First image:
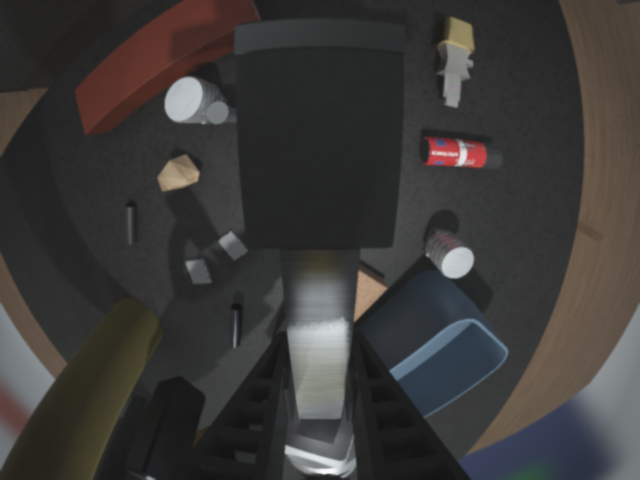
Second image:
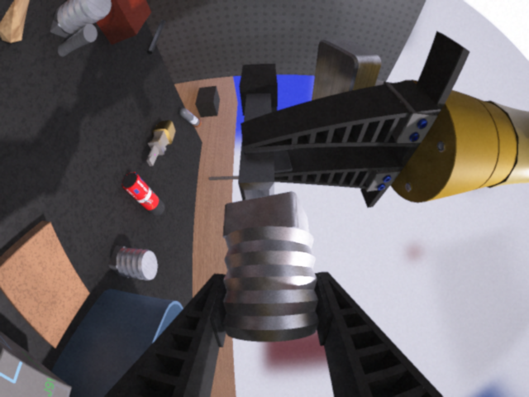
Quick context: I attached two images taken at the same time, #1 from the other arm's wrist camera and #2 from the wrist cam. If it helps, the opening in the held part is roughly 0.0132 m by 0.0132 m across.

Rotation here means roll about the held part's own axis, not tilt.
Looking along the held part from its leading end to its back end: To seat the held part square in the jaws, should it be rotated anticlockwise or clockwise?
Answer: anticlockwise
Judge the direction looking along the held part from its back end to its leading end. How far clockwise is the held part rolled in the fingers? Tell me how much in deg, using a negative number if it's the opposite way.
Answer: -18
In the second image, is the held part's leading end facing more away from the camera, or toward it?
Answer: away
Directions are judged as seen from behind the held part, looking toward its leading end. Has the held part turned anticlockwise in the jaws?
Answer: yes
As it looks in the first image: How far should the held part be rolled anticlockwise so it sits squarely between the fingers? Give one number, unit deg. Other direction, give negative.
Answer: 18
